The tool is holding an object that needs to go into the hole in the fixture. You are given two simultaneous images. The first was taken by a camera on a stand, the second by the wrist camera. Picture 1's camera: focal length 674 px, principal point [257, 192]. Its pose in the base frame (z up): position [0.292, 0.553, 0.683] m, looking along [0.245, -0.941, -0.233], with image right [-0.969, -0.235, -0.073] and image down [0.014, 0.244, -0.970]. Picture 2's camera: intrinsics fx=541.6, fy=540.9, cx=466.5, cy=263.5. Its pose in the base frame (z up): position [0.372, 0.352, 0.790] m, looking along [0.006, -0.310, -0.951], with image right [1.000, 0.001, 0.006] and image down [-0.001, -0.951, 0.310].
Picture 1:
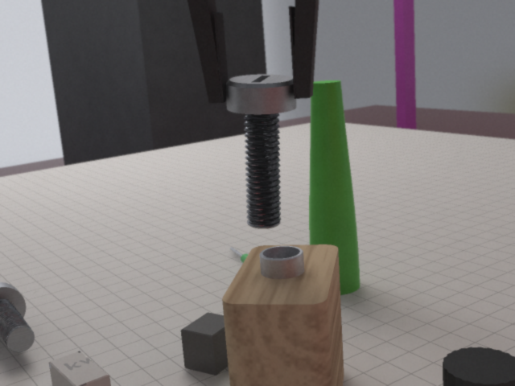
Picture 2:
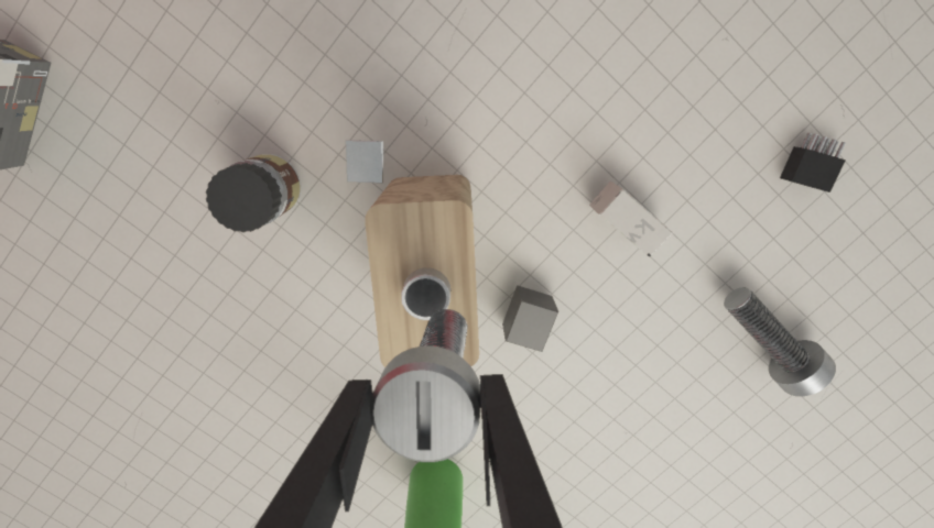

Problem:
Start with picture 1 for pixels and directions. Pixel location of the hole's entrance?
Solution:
[281, 252]
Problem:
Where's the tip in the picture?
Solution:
[263, 223]
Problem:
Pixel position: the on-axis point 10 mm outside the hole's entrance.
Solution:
[279, 231]
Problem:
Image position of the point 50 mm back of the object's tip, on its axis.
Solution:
[261, 116]
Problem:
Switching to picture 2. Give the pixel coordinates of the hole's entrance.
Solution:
[425, 298]
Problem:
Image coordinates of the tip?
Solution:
[447, 327]
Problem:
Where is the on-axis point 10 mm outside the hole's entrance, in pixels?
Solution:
[423, 307]
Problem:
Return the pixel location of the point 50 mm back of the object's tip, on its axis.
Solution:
[431, 387]
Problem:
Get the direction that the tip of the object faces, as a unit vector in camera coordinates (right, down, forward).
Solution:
[0.06, -0.25, 0.97]
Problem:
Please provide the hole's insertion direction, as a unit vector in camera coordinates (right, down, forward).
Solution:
[-0.01, -0.31, 0.95]
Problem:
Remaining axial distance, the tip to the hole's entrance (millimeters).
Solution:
11.4 mm
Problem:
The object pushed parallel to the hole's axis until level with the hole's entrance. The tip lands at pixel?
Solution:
[448, 315]
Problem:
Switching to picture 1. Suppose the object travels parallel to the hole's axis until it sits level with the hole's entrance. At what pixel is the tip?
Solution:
[265, 246]
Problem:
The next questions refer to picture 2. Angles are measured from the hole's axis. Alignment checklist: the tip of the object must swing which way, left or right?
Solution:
left
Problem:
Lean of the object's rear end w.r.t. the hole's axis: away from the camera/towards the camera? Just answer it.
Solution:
Towards
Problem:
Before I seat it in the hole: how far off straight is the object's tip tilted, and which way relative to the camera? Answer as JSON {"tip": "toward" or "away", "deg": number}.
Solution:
{"tip": "away", "deg": 3.0}
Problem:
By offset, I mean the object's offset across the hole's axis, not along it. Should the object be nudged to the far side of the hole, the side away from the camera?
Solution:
No
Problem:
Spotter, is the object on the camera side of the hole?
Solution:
No
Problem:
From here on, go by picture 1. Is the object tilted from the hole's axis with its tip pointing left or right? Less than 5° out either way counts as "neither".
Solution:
neither
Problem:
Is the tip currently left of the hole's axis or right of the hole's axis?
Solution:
Left
